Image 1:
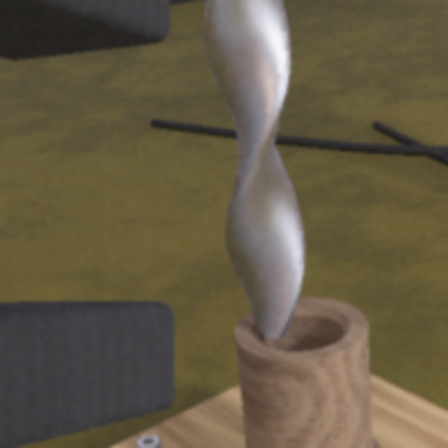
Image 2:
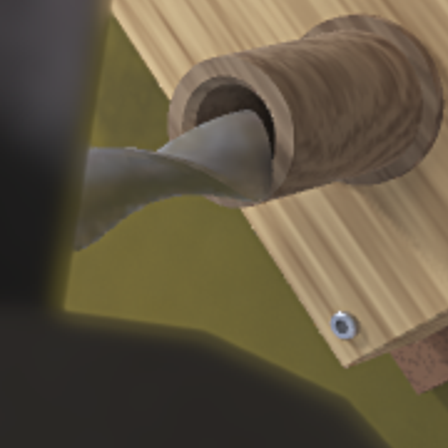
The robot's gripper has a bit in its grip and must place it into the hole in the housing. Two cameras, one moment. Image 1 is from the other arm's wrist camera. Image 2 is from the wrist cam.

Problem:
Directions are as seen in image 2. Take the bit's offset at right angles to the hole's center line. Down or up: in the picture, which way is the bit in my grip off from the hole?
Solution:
down
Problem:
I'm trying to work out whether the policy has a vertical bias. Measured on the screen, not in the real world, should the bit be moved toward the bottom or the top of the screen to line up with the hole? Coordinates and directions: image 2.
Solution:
Top
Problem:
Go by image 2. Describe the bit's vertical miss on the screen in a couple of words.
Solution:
Too far down
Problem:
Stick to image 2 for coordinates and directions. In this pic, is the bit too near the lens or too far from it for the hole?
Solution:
Too near
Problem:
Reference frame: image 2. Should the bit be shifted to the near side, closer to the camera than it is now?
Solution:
No
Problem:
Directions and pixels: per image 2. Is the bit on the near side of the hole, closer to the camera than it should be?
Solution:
Yes
